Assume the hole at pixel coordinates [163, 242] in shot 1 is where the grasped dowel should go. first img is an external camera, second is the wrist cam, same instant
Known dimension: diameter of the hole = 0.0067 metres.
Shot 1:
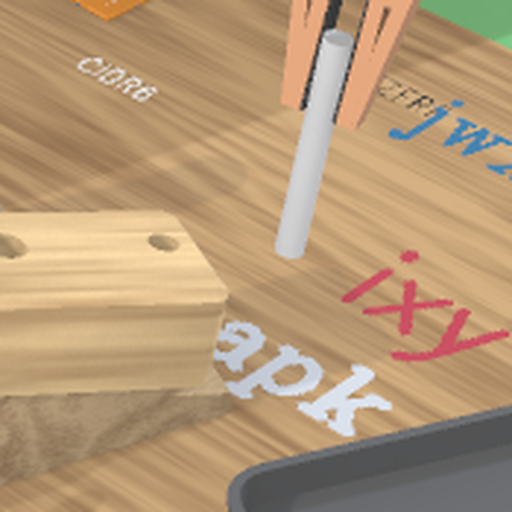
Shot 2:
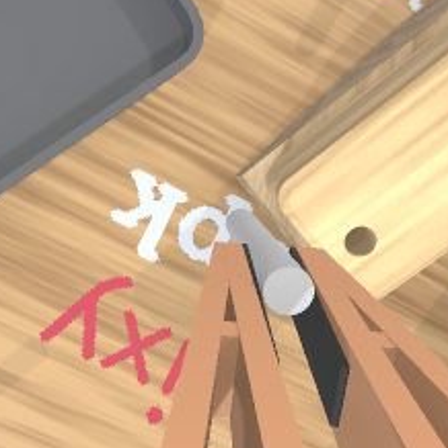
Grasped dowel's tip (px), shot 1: [289, 249]
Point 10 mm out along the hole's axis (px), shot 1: [173, 200]
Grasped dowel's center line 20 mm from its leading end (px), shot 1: [308, 165]
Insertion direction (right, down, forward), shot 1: [-0.24, 0.79, 0.57]
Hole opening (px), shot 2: [360, 241]
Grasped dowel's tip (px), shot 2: [240, 223]
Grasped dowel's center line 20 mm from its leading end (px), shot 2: [255, 243]
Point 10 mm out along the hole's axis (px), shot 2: [375, 255]
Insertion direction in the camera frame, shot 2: [0.06, -0.26, 0.96]
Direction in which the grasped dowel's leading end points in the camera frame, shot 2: [0.05, -0.17, 0.98]
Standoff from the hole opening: 12 mm
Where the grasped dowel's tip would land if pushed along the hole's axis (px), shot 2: [235, 209]
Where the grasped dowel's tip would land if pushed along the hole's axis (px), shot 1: [275, 299]
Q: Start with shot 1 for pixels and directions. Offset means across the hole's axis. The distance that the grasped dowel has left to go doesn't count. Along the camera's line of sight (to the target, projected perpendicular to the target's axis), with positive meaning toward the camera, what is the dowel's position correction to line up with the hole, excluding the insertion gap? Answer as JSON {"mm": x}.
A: {"mm": -12}
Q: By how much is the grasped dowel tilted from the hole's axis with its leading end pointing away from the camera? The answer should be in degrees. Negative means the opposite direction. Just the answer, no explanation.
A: 5
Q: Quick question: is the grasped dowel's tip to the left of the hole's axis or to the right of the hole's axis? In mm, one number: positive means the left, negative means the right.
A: -25
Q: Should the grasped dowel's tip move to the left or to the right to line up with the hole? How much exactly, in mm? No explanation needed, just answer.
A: 25 mm left
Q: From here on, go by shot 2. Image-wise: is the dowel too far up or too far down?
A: Too far up
